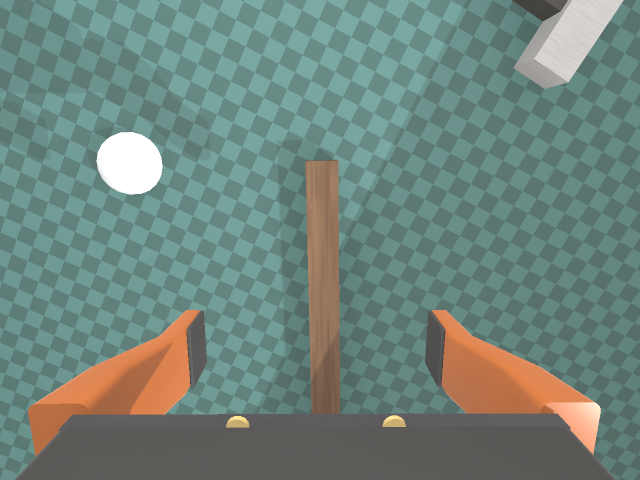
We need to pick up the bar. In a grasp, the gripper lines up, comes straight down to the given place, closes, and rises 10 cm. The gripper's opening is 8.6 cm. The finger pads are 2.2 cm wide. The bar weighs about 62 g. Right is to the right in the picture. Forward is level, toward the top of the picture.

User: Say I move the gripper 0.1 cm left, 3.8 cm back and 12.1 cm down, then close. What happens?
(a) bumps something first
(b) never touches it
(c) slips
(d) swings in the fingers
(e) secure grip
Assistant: e

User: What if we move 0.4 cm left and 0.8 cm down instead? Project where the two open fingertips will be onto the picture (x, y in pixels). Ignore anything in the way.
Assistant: (202, 327) and (411, 327)

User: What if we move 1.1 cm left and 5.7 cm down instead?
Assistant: (214, 288) and (377, 288)

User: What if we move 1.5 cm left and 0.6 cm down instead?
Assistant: (172, 330) and (385, 329)

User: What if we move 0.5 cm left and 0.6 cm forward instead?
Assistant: (190, 323) and (413, 323)

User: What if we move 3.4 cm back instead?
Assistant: (210, 414) and (421, 413)

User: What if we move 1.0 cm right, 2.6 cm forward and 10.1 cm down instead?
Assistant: (262, 225) and (400, 225)

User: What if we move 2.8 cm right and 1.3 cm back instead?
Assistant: (278, 367) and (494, 366)

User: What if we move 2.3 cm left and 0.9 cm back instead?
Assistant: (147, 358) and (365, 358)
